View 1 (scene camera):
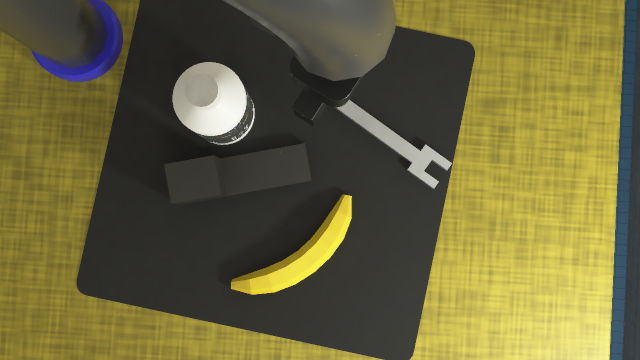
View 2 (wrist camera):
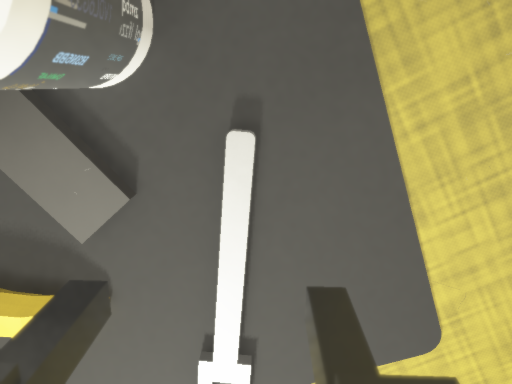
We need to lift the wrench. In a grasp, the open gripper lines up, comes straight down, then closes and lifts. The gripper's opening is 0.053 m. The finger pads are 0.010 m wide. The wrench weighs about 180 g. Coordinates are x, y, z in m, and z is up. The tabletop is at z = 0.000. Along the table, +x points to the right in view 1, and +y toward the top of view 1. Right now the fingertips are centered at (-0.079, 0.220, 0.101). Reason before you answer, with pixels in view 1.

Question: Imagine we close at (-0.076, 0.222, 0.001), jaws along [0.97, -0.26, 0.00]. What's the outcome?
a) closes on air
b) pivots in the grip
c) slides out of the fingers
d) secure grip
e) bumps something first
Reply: Open fingertips: (309, 89) and (360, 102)
Their height above the table: 0.001 m
Way in: a finger hits the wrench at (309, 84).
Answer: e
